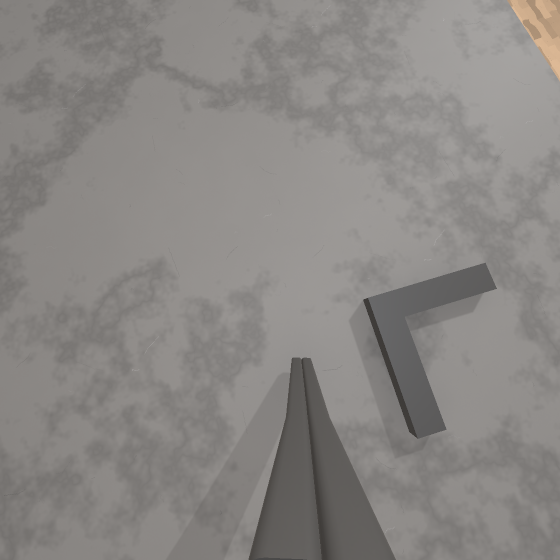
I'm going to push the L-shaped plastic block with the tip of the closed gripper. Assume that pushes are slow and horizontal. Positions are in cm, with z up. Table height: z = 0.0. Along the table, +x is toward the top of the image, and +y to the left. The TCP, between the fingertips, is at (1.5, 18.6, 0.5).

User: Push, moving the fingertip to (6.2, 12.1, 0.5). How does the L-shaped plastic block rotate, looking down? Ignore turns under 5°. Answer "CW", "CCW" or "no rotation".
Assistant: CW

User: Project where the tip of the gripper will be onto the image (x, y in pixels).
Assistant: (410, 283)

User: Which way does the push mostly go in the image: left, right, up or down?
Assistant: right

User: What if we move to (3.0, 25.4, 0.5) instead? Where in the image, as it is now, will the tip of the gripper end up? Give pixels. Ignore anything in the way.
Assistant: (184, 338)
